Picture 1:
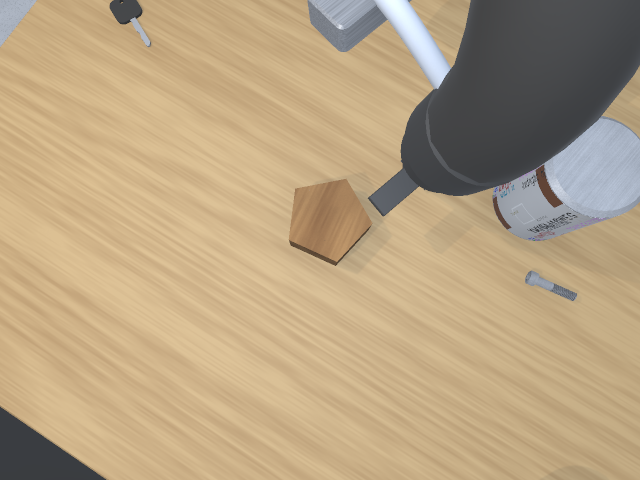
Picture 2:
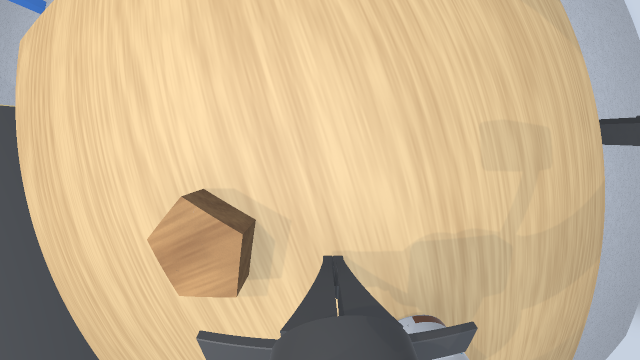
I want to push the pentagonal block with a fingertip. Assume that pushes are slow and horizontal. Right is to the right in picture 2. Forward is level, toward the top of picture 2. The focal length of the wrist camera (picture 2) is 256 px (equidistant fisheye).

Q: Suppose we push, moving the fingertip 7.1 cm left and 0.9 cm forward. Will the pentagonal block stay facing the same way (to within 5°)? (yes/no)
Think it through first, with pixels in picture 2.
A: The push goes from (332, 261) to (230, 246).
In picture 2, it goes mostly left.
The center of mass is at (204, 246). Projected to the push's height, it's at (209, 242).
The push's line passes through the center of mass.
Pushing left, through the center of mass, slides it with almost no turn.
Answer: yes

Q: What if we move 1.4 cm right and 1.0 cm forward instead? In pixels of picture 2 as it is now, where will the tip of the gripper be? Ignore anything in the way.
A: (354, 247)

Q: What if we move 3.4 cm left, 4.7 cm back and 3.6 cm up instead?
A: (279, 347)

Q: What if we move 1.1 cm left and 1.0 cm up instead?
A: (315, 267)
